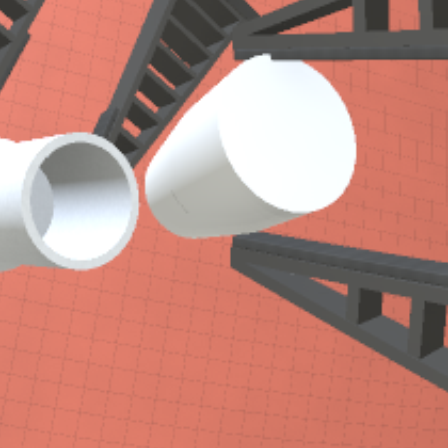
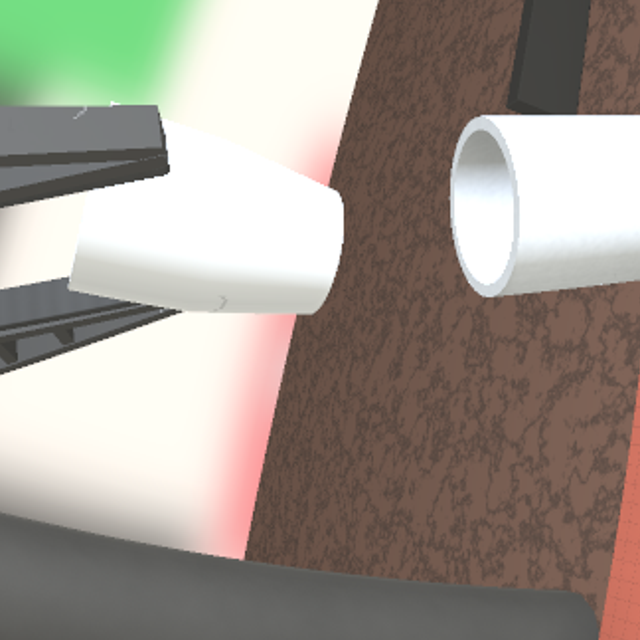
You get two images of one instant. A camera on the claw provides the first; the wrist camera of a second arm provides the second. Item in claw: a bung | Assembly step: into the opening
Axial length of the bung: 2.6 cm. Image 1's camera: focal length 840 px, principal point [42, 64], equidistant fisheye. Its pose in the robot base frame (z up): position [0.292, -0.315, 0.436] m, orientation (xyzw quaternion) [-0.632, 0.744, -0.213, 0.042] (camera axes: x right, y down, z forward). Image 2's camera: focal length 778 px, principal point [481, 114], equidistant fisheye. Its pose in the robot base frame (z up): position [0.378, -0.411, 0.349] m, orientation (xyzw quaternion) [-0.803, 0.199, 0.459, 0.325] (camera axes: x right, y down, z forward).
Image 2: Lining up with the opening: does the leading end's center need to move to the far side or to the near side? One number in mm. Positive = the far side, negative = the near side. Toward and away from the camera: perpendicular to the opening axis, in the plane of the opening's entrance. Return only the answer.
2.8
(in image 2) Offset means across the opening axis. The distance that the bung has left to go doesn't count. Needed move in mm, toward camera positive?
-2.8 mm
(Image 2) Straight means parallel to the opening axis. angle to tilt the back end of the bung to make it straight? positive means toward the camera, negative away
-8°
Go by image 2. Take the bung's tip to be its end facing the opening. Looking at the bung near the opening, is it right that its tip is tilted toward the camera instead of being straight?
No
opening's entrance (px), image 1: [82, 200]
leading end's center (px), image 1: [189, 190]
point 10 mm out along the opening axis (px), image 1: [118, 199]
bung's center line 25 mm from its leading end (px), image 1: [287, 132]
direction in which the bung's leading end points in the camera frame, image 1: [-0.31, 0.39, 0.87]
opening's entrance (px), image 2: [481, 207]
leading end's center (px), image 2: [319, 251]
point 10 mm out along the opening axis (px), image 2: [401, 210]
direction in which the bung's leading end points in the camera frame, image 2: [0.85, 0.27, 0.45]
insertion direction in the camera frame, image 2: [0.92, 0.00, 0.39]
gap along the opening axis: 20.5 mm
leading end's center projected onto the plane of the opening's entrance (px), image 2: [492, 241]
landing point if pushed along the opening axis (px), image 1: [109, 196]
